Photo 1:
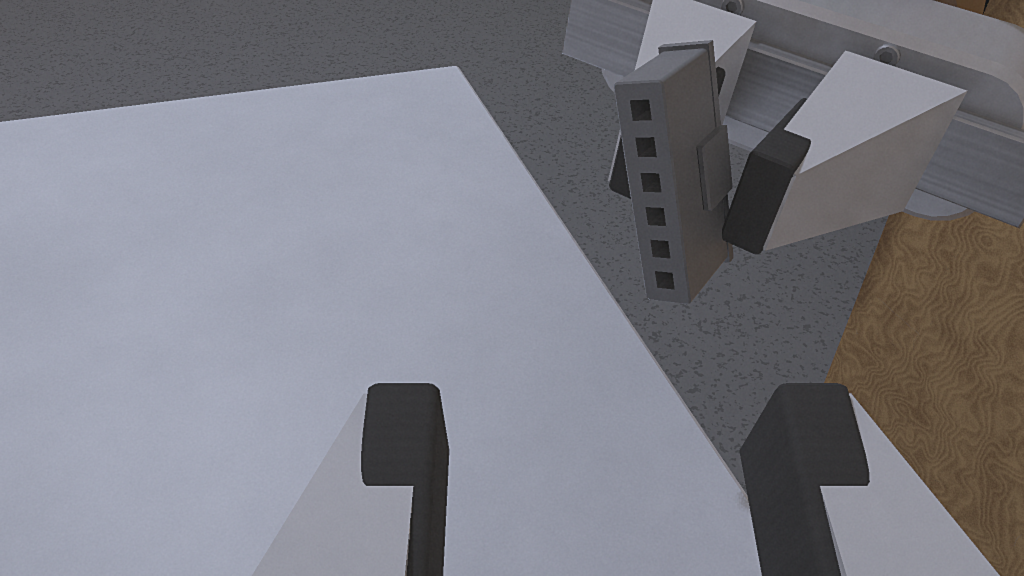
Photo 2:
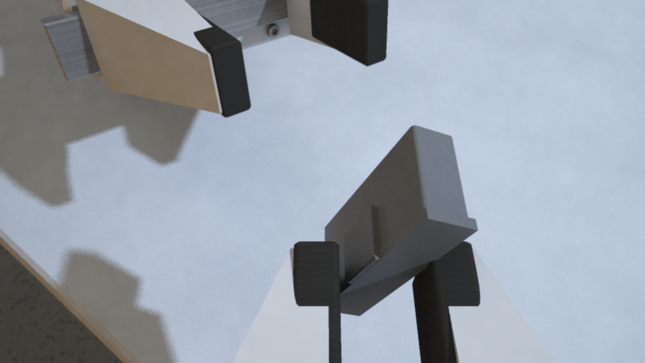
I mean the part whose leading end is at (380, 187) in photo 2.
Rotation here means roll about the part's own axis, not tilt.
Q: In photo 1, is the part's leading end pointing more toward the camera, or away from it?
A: Toward
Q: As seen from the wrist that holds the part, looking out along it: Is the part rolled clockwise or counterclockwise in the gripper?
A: Clockwise
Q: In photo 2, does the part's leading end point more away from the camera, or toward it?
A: Away
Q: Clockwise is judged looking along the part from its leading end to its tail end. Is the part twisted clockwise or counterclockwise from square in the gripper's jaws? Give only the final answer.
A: Counterclockwise
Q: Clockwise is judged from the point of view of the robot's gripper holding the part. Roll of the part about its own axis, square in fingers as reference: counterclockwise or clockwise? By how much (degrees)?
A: Clockwise, 23°
